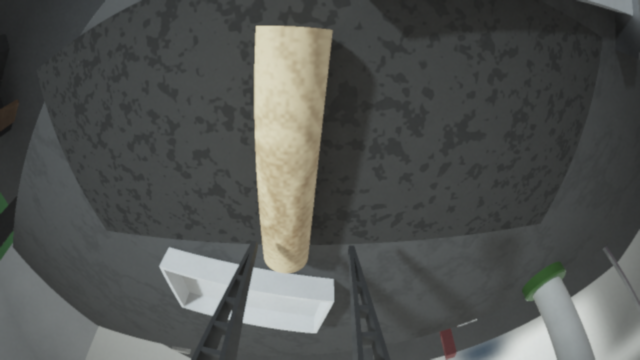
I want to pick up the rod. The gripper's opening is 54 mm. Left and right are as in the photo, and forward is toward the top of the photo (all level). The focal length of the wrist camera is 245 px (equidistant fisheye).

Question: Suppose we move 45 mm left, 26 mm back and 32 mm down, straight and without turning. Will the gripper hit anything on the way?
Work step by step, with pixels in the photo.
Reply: Path of the gripper's tip: (302, 246) to (249, 233)
Height above the table: 46 mm to 14 mm
After 37 mm, a finger hits the rod at (305, 238).
Answer: Yes
